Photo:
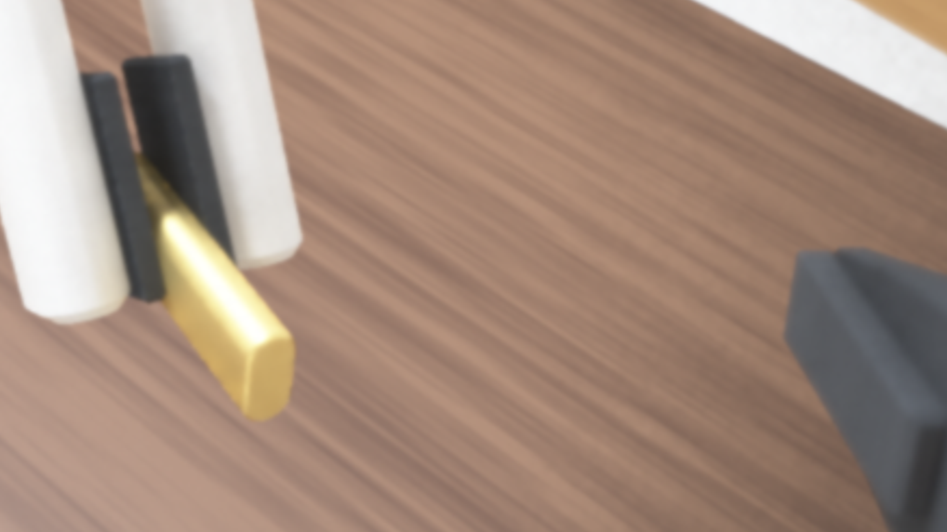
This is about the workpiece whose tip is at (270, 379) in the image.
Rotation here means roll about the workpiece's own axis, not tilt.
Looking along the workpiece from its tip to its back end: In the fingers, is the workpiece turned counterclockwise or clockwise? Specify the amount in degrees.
4° clockwise
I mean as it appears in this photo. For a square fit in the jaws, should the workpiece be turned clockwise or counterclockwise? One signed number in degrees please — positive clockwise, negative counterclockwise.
-4
